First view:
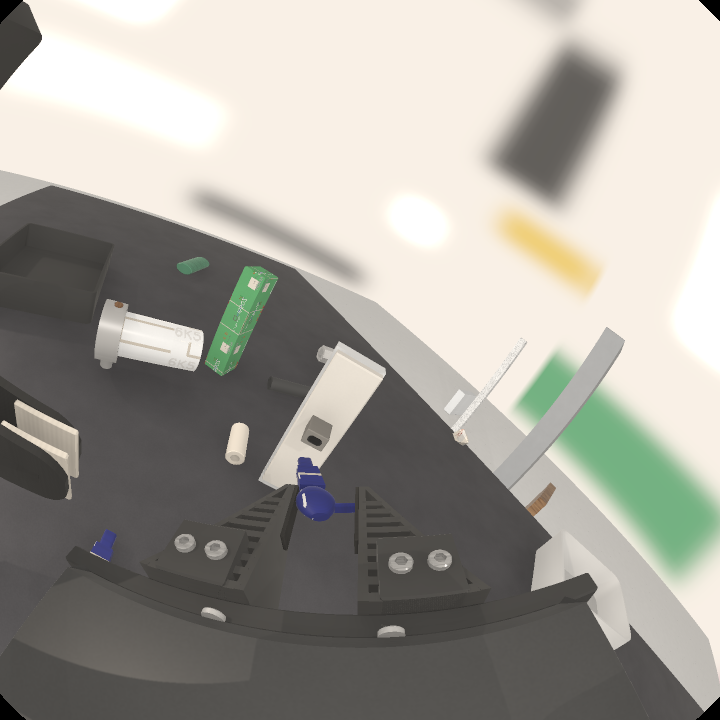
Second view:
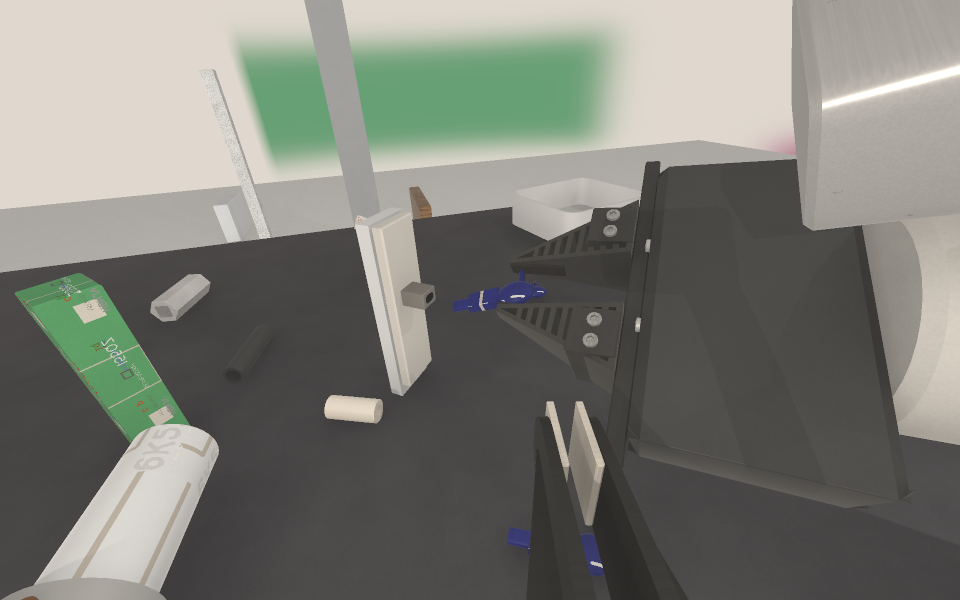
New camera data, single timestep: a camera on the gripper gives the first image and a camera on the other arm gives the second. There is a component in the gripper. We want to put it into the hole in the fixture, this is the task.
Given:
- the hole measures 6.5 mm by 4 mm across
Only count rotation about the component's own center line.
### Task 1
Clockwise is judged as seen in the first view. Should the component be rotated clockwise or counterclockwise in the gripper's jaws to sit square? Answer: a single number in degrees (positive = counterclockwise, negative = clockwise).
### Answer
11

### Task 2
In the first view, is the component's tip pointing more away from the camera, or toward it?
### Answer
Away
